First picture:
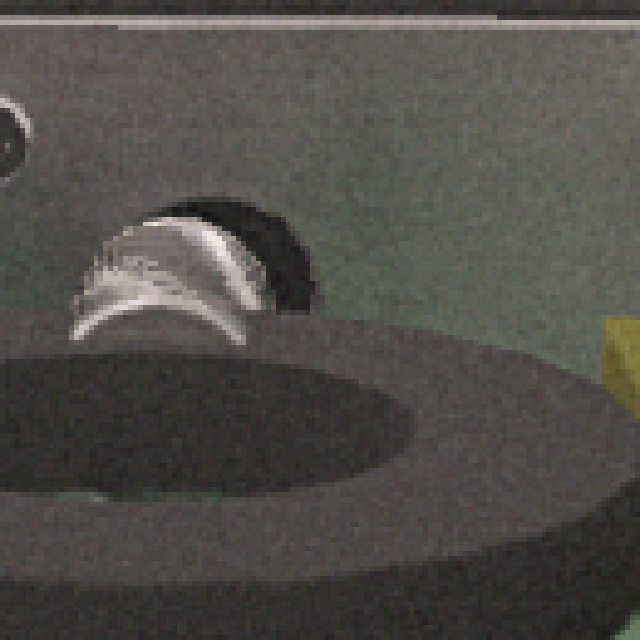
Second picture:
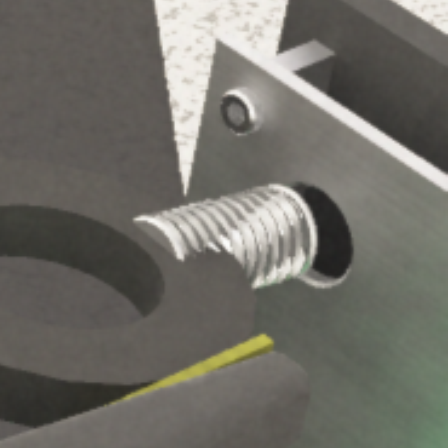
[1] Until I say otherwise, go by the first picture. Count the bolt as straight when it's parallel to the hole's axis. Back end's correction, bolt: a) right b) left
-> a
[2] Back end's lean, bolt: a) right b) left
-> b
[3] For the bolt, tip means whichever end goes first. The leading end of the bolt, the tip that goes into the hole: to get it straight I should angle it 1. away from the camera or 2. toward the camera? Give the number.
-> 2
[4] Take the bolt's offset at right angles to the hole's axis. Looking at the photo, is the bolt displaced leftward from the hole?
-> Yes
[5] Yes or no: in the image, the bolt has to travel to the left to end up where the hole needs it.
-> No
